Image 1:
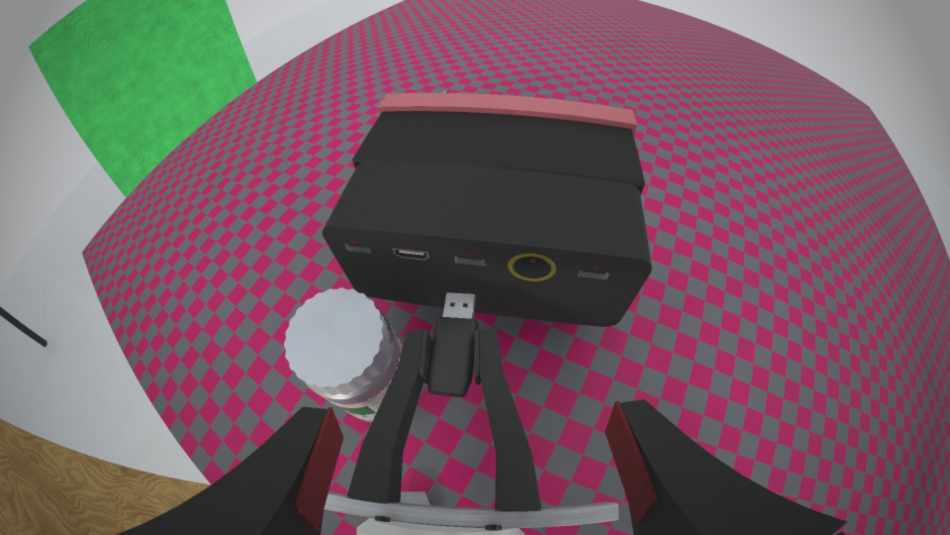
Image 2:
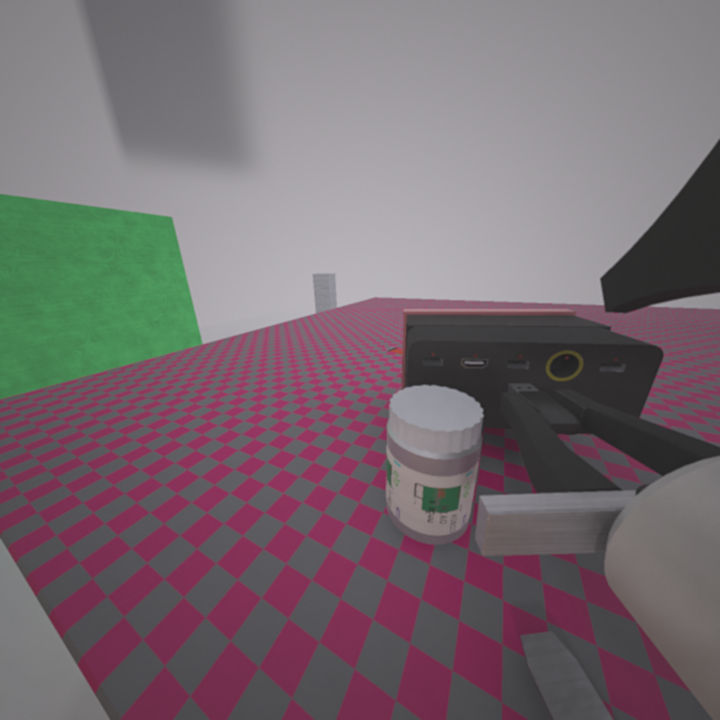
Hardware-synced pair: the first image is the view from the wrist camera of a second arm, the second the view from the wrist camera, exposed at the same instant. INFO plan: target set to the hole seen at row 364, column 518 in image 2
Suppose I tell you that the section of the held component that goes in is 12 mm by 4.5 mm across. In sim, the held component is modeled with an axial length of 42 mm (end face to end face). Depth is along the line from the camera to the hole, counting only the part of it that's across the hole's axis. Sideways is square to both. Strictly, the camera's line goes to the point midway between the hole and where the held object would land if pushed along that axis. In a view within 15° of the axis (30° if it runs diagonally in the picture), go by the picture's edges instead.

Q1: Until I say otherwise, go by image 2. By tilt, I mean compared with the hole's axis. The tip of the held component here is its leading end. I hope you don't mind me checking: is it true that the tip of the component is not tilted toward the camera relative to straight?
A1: No
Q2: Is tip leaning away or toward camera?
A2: toward
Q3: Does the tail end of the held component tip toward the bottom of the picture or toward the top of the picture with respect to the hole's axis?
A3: Up
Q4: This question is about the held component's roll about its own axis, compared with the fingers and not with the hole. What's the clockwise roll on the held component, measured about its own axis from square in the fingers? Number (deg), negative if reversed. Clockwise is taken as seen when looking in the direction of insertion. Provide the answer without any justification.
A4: 0
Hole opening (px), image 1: (470, 261)
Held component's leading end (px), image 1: (461, 295)
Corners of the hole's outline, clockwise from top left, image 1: (454, 255), (484, 259), (485, 266), (455, 262)
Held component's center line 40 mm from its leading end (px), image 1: (447, 388)
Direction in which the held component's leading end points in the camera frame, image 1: [0.11, -0.82, 0.56]
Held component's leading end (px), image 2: (518, 386)
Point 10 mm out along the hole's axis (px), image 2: (525, 370)
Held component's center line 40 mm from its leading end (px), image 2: (561, 426)
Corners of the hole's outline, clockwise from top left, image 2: (507, 360), (530, 361), (528, 368), (506, 368)
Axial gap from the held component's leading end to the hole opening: 11.2 mm
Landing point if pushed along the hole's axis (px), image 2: (511, 379)
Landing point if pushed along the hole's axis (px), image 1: (466, 273)
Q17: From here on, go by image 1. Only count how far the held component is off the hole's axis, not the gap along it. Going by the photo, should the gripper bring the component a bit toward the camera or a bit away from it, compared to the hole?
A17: A bit toward the camera, 10.0 mm.
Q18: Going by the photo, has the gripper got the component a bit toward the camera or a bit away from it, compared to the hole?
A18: A bit away from the camera, 10.0 mm.
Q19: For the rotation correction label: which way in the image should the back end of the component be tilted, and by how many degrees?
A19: Left, 3°
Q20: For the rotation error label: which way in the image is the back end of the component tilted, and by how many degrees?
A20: Right, 3°
